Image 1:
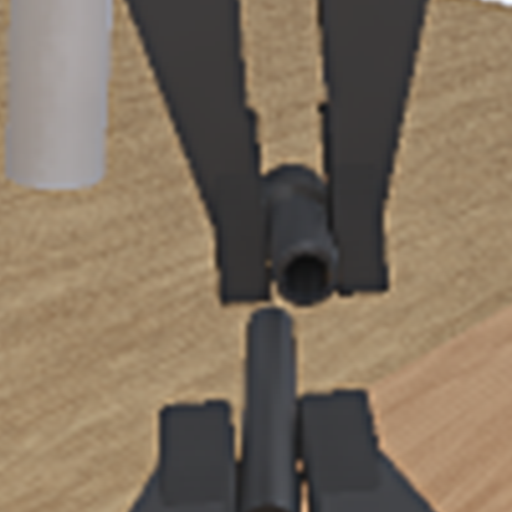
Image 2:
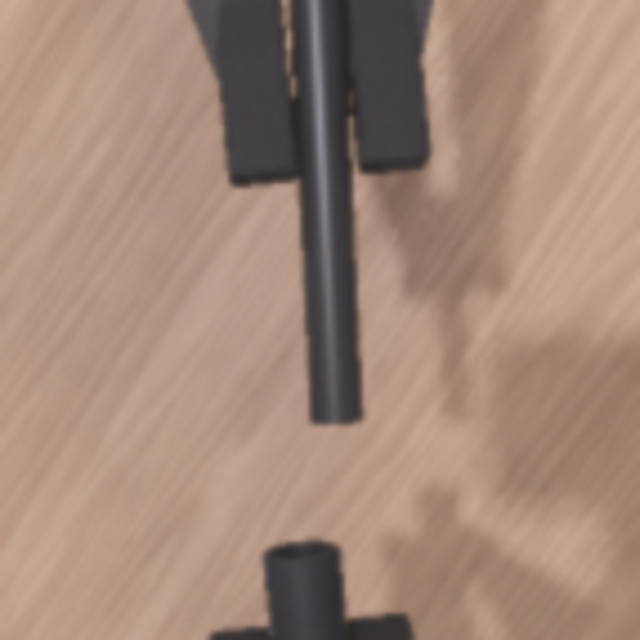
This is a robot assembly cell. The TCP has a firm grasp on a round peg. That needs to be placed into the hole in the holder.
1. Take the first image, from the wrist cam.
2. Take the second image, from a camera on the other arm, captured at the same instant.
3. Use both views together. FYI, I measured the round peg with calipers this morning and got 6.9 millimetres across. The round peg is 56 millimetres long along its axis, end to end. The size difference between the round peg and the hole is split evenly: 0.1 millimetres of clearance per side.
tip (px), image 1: [270, 328]
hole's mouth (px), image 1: [306, 276]
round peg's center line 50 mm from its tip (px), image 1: [269, 507]
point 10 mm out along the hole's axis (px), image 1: [310, 300]
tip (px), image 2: [337, 421]
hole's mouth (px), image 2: [301, 549]
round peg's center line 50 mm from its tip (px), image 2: [317, 11]
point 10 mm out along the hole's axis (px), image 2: [293, 472]
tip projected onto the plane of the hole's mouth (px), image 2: [348, 542]
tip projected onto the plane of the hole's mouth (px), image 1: [266, 289]
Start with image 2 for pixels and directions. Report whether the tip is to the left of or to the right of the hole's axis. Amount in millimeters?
right, 6 mm
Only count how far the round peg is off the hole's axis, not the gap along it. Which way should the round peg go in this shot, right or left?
It should go left.
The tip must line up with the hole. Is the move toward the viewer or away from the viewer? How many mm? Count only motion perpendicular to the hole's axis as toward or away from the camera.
toward, 2 mm
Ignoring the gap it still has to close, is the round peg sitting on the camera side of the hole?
No
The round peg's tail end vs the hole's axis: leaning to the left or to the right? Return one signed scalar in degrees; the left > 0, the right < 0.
-2
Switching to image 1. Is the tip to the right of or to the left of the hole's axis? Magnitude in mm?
left, 6 mm
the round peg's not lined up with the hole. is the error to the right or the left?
to the left
